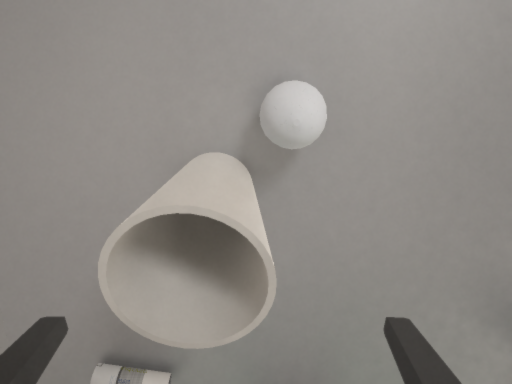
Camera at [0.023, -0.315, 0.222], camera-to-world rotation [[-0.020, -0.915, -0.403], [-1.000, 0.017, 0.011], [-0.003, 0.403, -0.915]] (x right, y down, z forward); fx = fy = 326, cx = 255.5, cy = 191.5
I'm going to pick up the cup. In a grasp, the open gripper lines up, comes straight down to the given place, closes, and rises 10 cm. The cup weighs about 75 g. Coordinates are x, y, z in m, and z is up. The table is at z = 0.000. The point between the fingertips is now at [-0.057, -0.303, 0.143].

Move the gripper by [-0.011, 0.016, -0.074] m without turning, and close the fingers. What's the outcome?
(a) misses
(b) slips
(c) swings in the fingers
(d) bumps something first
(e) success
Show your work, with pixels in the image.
Open fingertips: [115, 232] and [303, 233]
Their height above the table: 0.069 m
Way in: clear.
The fingers overlap it by 0.040 m from their tips.
Width at the pads: 0.076 m
Once gripped, the pads press on it head-on.
Weight: about 75 g
Center of mass: [206, 221], 0.005 m horizontally from the middle of where it's gripped
The pads can hold that.
Answer: e

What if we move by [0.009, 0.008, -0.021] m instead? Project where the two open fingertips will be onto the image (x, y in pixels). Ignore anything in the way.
[68, 261] and [344, 262]

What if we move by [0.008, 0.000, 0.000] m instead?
[60, 303] and [388, 304]
